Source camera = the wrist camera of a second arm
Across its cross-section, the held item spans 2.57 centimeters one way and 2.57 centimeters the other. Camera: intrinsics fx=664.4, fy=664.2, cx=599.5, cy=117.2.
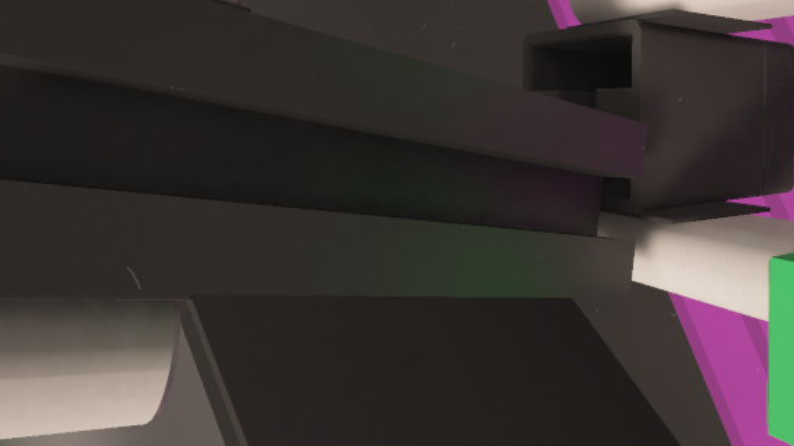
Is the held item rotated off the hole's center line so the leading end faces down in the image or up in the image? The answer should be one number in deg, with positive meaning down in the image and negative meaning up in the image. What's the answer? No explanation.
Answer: 10.6
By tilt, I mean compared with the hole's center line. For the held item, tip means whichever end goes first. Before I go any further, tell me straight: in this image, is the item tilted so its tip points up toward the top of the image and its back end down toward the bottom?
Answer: No
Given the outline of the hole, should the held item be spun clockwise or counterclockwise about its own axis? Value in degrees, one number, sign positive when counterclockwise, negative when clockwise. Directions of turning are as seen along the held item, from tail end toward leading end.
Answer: -2.7
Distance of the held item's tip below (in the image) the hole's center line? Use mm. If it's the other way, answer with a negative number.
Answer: 15.0
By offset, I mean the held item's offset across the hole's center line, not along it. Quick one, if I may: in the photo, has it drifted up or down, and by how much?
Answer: Down, 15.0 mm
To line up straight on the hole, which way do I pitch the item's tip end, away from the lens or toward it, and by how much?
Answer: Toward the lens, 1.9°
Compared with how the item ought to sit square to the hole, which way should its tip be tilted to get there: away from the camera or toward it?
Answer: Toward it
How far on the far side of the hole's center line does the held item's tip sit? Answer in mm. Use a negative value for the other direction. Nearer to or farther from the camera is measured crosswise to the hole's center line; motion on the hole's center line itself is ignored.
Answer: -4.5
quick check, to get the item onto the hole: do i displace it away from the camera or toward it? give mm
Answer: away from the camera, 4.5 mm
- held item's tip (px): [585, 205]
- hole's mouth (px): [575, 115]
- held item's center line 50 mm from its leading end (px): [263, 159]
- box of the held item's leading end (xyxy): [533, 133, 644, 288]
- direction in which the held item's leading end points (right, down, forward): [0.70, 0.19, 0.68]
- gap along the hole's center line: 2.6 mm
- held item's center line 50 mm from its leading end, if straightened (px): [251, 242]
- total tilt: 10.7°
